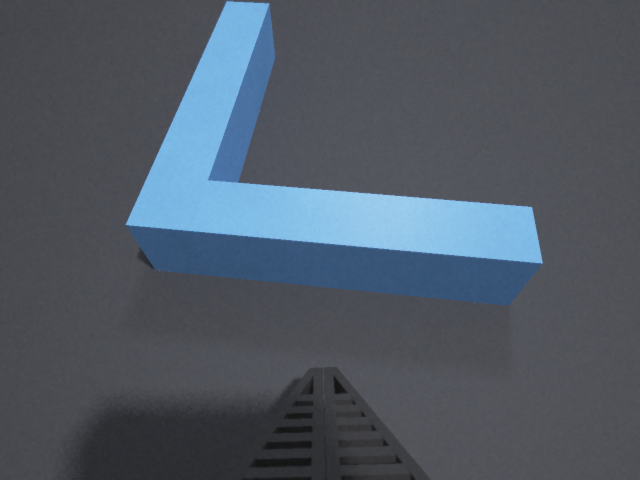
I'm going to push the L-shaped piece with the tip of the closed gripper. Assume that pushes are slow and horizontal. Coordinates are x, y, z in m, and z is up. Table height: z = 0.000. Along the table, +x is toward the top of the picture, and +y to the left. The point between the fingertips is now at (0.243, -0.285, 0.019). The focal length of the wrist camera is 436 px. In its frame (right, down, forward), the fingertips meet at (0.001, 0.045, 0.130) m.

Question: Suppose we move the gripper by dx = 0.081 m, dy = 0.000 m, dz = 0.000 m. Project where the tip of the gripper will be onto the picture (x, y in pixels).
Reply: (323, 184)

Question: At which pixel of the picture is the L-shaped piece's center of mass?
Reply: (274, 167)

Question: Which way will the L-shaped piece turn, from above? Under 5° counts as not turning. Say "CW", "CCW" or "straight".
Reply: CCW
